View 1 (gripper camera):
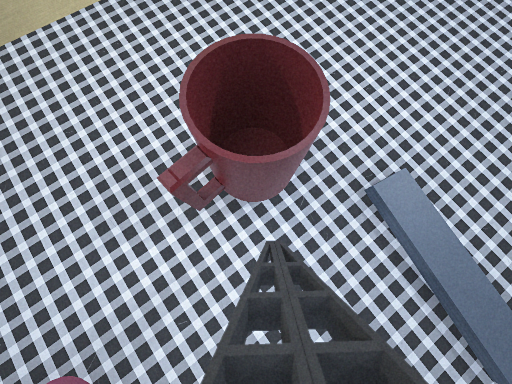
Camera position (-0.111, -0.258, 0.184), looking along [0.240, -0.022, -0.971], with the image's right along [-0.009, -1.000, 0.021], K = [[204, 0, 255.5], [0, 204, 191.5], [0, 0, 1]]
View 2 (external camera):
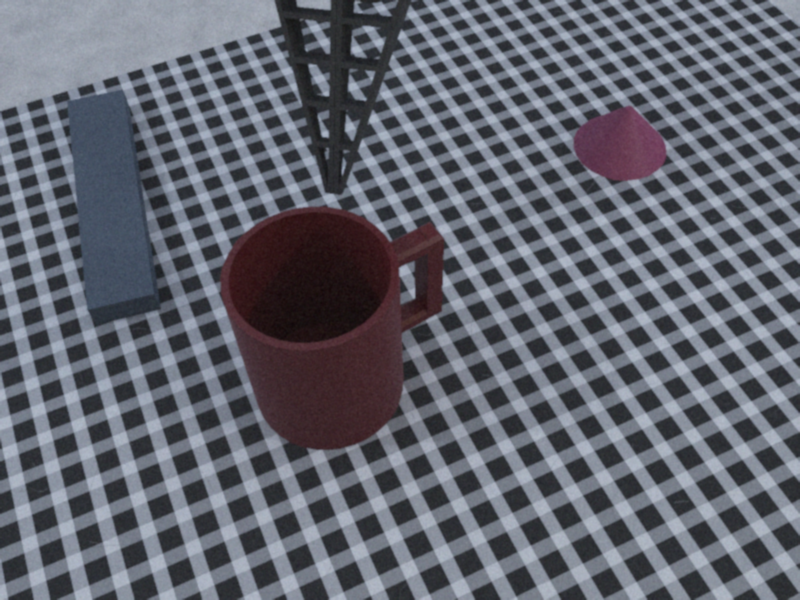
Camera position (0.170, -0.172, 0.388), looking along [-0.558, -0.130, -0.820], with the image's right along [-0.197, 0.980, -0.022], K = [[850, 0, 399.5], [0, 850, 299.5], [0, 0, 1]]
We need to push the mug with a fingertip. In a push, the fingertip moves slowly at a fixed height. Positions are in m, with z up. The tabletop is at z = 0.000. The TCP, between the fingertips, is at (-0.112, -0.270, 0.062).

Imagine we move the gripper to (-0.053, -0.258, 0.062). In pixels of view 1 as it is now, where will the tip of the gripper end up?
(252, 150)

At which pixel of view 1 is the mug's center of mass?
(248, 147)

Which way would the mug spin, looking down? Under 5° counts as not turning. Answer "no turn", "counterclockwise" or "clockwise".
no turn
